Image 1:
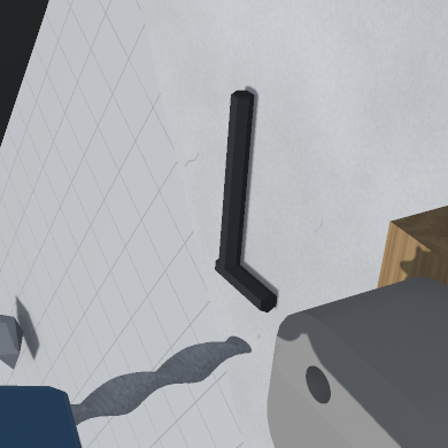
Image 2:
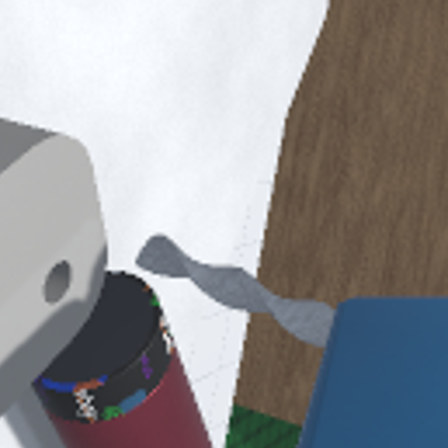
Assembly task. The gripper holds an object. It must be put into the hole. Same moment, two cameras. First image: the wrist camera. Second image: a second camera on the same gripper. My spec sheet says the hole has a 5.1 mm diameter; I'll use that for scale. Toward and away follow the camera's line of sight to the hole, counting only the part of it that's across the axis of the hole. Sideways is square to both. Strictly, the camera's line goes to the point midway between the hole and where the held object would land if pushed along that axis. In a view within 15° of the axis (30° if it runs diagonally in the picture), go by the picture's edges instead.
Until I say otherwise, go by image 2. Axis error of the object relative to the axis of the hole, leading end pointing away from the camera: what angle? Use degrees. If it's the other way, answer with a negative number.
5
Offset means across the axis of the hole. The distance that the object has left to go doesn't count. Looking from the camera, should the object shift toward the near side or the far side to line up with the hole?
Near side
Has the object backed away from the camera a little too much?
Yes
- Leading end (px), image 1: (239, 344)
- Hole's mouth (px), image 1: (318, 384)
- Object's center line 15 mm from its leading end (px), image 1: (152, 382)
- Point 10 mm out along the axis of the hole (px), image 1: (254, 405)
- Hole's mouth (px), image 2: (57, 282)
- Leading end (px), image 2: (147, 249)
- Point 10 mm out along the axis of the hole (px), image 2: (128, 304)
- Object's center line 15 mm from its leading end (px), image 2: (243, 291)
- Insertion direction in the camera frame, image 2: [-0.93, -0.18, 0.33]
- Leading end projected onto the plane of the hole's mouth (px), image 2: (109, 238)
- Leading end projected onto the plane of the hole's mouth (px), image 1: (274, 334)
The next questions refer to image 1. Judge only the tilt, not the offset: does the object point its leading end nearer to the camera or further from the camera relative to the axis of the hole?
Further
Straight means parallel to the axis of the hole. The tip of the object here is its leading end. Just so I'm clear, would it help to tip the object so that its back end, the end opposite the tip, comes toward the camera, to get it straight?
No
